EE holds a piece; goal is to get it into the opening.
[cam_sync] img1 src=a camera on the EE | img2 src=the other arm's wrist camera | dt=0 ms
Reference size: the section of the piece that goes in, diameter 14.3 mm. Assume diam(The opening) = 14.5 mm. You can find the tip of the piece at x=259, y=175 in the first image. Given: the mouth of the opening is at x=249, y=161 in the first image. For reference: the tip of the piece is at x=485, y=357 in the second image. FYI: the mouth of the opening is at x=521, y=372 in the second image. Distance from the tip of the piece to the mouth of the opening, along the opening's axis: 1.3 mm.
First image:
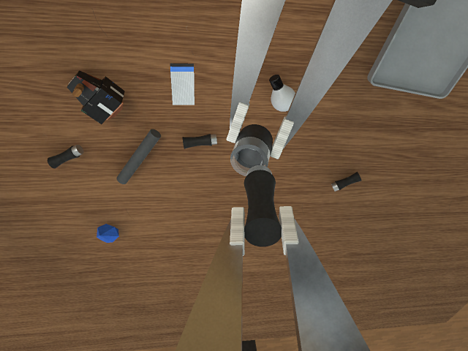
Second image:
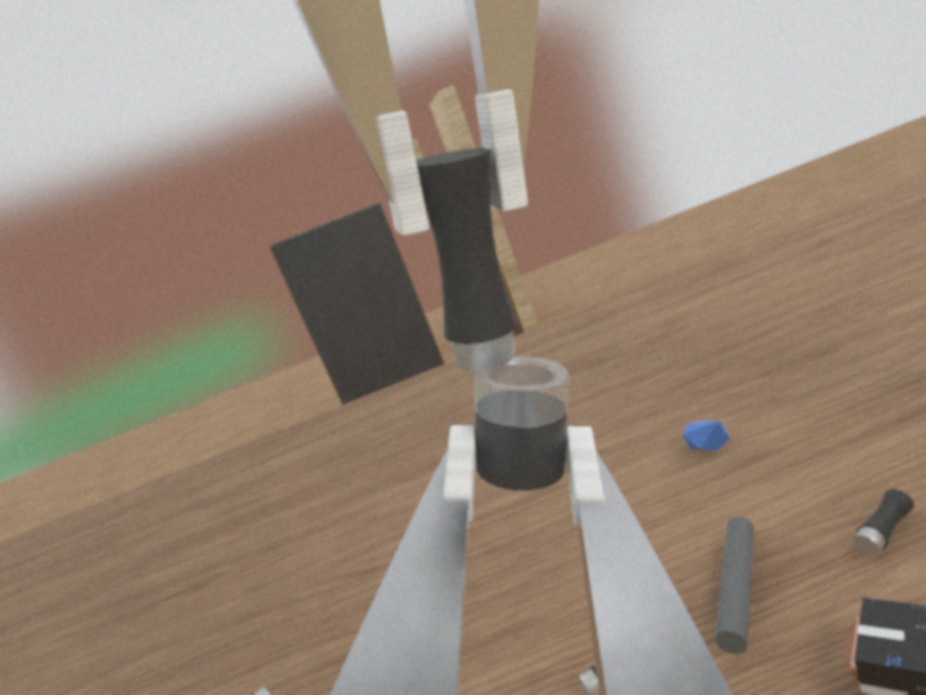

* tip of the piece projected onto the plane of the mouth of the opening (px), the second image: x=485, y=363

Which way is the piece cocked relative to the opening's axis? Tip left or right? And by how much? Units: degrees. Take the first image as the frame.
left, 9 deg
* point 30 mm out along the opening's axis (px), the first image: x=238, y=195
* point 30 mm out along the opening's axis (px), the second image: x=522, y=237
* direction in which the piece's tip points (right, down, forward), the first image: [0.03, -0.54, 0.84]

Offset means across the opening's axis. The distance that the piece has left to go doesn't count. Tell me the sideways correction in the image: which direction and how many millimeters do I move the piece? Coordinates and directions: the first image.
Left, 7.5 mm

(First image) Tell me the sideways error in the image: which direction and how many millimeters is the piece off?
Right, 7.5 mm

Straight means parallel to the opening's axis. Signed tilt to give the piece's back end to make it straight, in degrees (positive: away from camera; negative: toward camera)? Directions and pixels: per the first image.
+4°
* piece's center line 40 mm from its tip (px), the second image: x=455, y=184
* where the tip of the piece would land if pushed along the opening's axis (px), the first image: x=259, y=174
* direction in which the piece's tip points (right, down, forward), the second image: [0.17, 0.90, 0.39]
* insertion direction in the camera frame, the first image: [0.20, -0.57, 0.80]

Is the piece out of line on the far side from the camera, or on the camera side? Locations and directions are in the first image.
On the far side from the camera, 6.6 mm.

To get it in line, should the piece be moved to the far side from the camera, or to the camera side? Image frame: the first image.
To the camera side, 6.6 mm.
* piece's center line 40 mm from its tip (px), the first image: x=262, y=224

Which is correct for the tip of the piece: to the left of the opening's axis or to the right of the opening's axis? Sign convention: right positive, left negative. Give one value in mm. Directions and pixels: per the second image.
-8.2

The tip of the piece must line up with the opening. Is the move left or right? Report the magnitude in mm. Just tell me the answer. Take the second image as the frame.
right, 8.2 mm
